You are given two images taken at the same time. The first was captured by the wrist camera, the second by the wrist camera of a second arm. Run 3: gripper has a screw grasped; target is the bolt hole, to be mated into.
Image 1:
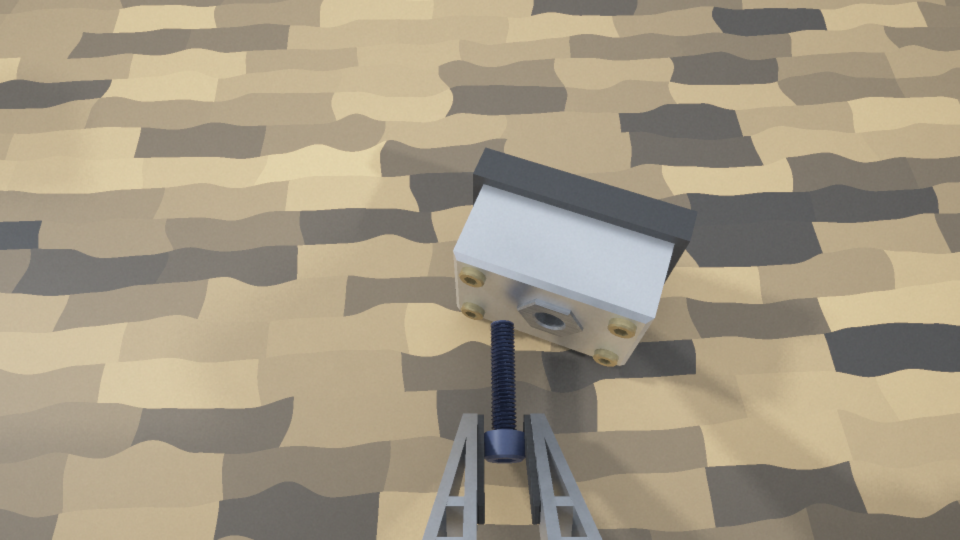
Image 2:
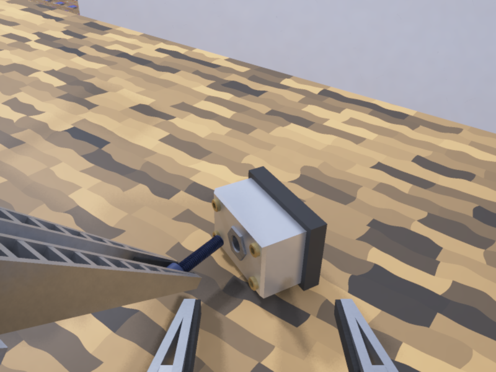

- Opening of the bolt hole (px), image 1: [548, 321]
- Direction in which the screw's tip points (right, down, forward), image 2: [0.64, -0.44, 0.63]
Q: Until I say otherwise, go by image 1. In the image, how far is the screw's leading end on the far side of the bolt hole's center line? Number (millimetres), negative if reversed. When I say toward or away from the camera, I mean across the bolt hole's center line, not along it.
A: 5.5
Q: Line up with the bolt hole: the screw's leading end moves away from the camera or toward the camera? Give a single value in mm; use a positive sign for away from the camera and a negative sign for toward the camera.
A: -5.5
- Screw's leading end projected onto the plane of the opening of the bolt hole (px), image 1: [505, 314]
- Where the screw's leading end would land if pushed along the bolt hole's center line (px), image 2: [224, 238]
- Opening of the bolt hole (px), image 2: [235, 243]
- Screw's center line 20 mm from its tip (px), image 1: [503, 404]
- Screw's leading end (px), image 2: [219, 240]
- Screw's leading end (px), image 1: [502, 324]
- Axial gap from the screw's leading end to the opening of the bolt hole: 2.7 mm
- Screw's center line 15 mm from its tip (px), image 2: [197, 257]
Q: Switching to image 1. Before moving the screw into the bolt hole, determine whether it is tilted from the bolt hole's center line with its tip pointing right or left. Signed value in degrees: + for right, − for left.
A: -20.8
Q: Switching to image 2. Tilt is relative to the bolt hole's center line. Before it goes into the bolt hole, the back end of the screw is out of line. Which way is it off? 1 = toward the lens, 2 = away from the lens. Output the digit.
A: 1
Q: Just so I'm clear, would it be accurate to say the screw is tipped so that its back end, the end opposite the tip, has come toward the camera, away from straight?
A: Yes
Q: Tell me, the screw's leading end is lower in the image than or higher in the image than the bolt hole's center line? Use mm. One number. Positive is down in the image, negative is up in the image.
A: -4.0
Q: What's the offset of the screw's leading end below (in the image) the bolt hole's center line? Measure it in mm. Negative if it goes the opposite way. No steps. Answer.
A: -4.0
